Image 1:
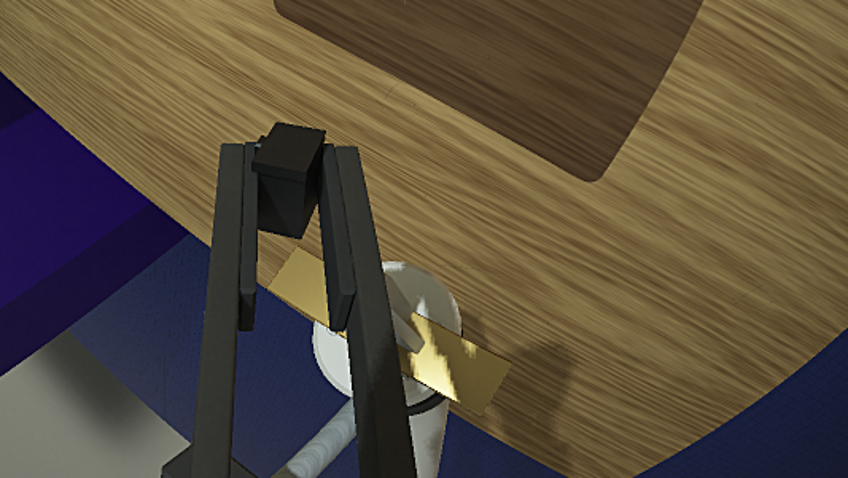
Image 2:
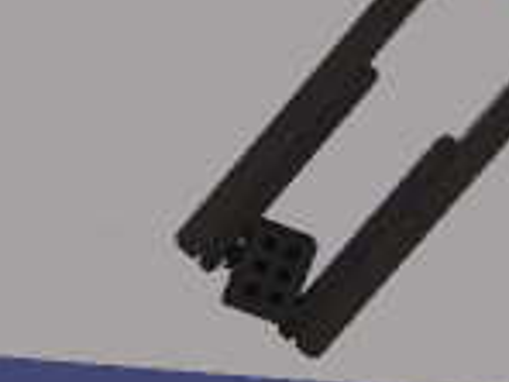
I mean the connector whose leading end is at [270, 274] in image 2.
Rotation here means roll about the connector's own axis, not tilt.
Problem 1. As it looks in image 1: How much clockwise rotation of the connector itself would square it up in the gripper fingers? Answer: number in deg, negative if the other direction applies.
-19.7

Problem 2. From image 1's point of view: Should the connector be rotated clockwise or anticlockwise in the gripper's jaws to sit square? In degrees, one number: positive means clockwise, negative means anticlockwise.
-19.7
